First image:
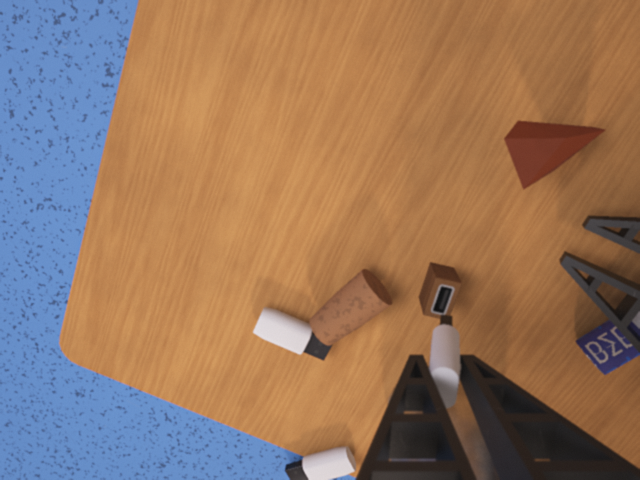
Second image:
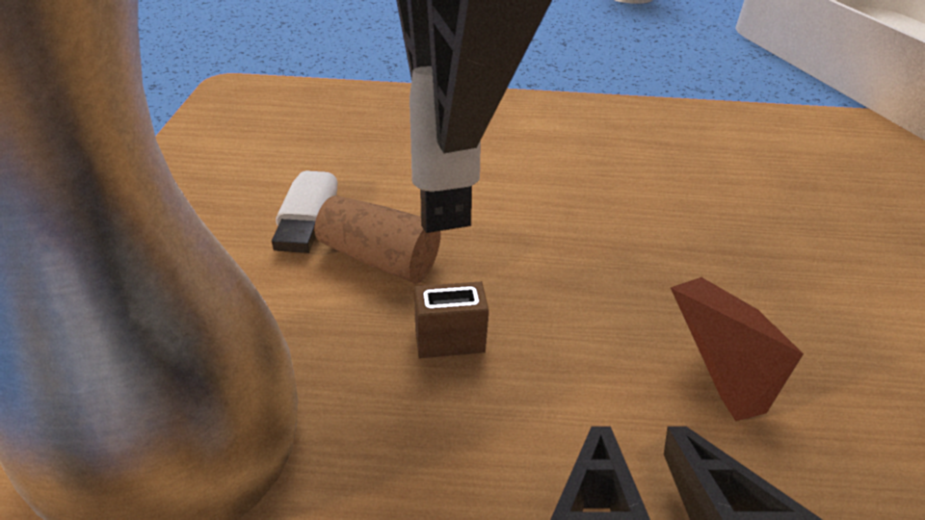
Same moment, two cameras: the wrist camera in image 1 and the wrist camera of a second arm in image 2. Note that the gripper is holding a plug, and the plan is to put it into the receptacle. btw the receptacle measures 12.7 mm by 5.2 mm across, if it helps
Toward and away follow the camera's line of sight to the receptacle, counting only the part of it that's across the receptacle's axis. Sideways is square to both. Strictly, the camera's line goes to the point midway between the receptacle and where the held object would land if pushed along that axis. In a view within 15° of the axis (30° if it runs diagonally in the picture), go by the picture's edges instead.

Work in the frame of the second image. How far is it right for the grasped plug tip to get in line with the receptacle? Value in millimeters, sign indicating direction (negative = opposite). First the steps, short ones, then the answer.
Tip at [446, 226], receptacle at [451, 297]
Gap along the axis ≈ 22.5 mm
Pushed straight in, it lands at [444, 291]
Its miss has a component of 6.3 px left
Scale that way ≈ 3.68 px/mm
Offset = 6.3 / 3.68 = 1.7 mm
Final answer: 1.7

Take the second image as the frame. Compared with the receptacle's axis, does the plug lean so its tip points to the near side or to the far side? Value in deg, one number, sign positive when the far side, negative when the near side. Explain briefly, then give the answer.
If it were straight, the plug would be seen about 52° from end-on
It's seen about 63° from end-on
Its back end leans 63 - 52 = 11° to the far side, so its tip points to the near side
Final answer: -11

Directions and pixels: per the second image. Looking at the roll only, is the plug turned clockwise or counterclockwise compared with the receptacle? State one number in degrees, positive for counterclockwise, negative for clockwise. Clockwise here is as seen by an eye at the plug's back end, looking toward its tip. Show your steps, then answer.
Across its tip, its midline runs from [423, 230] to [468, 223]
Matched to the receptacle, that would run from [422, 227] to [470, 225]
So it's rolled about 12° counterclockwise
Final answer: 12

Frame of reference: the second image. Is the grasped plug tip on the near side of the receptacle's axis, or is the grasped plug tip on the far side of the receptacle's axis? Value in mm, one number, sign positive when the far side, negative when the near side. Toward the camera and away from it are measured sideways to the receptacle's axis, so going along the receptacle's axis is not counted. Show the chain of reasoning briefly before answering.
The second image: tip at [446, 226], receptacle at [451, 297]
The first image: tip at [445, 328], receptacle at [442, 299]
Let g be the gap along the axis, d the offset away from the second image's camera, and s the offset to the right in the second image
s ≈ -1.7 mm
In the second image it looks 17.6 mm out along the axis: 0.72 g + 0.7 d = 17.6
In the first image it looks 10.8 mm out along the axis: 0.49 g - 0.59 d - 0.64 s = 10.8
Solving: g = 22.4 mm, d = 2.1 mm
Final answer: 2.1

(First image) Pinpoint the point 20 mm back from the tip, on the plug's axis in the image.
[444, 356]

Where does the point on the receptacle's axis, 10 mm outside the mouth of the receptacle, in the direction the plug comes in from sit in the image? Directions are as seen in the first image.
[446, 311]

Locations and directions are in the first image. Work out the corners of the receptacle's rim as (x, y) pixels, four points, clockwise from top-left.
[441, 285], [452, 288], [443, 313], [432, 311]

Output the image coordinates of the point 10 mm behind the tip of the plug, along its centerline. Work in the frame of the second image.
[446, 189]

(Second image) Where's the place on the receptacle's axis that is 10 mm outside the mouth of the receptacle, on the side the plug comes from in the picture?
[451, 269]

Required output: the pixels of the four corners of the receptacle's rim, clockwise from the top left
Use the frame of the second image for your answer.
[426, 292], [472, 288], [475, 302], [428, 305]

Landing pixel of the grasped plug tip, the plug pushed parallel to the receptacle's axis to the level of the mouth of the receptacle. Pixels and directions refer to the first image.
[436, 301]
